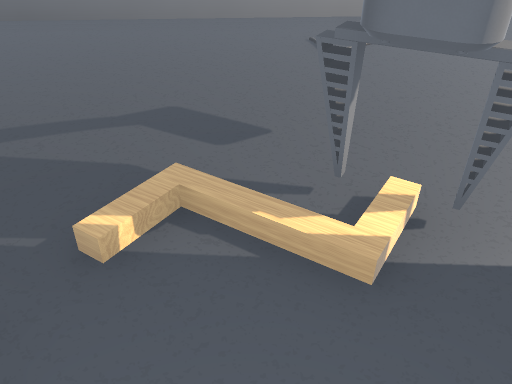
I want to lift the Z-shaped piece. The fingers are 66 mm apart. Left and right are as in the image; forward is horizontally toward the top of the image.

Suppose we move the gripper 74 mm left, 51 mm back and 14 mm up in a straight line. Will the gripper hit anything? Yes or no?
No
